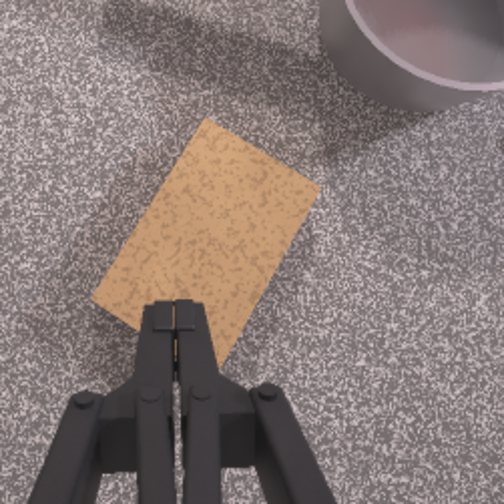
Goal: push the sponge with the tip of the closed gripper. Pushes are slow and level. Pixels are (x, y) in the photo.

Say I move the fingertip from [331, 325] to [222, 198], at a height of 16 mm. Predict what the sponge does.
It slides, and turns counterclockwise by about 35° (seen from above).
